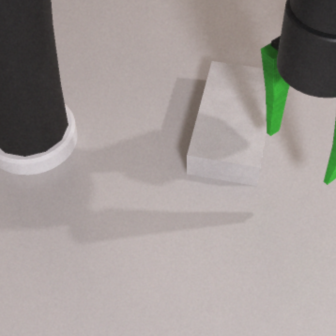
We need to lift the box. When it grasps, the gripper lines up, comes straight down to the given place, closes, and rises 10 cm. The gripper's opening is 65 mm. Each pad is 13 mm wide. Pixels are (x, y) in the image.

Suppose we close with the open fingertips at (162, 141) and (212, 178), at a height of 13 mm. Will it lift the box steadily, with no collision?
No
